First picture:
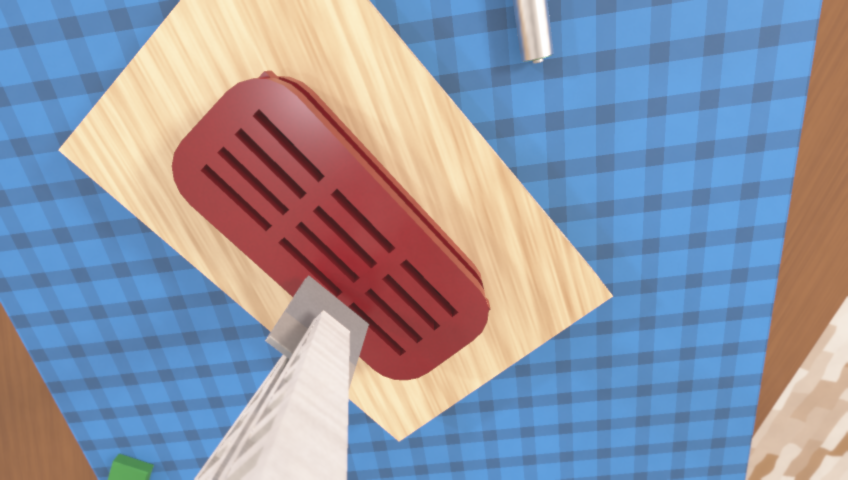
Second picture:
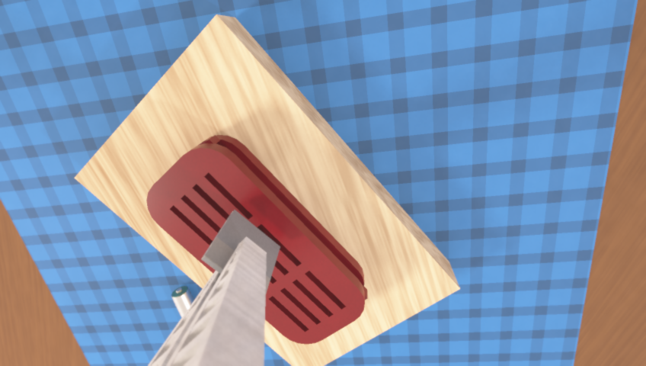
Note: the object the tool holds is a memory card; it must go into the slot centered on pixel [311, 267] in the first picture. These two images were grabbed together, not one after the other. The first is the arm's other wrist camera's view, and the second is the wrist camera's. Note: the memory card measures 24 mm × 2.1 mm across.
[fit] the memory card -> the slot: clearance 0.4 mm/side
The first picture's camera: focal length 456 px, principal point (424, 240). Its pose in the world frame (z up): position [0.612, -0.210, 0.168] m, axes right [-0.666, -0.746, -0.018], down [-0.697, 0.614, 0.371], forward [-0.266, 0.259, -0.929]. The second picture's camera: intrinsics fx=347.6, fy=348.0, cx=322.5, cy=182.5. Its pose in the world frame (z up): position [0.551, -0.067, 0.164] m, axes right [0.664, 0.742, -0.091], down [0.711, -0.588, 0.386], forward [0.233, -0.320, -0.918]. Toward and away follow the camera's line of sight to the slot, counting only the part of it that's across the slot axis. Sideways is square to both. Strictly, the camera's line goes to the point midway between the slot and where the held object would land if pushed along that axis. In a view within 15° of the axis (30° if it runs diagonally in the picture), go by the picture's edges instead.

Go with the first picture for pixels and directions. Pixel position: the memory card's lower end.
(337, 302)
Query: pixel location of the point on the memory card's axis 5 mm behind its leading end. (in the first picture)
(333, 310)
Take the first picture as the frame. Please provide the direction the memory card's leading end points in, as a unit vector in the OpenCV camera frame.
[0.05, -0.38, 0.92]
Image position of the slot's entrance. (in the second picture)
(279, 245)
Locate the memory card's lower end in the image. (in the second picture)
(256, 229)
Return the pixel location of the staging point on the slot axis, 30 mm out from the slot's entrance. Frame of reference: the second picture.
(261, 294)
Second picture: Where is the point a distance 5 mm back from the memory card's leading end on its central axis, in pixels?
(253, 236)
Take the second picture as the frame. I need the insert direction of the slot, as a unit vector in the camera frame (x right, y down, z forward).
[0.09, -0.39, 0.92]
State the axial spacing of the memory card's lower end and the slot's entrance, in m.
0.004 m
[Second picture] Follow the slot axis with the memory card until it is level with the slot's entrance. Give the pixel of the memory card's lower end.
(258, 224)
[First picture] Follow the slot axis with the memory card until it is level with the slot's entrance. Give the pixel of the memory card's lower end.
(339, 295)
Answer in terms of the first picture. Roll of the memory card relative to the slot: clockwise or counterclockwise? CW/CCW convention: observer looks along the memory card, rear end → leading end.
Counterclockwise
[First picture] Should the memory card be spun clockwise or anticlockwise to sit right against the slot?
clockwise
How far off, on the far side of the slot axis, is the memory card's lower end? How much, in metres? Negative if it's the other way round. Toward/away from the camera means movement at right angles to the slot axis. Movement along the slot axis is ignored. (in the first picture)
0.005
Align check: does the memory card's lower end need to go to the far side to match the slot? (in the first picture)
No
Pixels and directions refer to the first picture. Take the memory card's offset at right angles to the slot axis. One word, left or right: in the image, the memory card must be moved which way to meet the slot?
left
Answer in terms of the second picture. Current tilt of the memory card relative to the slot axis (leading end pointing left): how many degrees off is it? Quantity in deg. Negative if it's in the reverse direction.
2
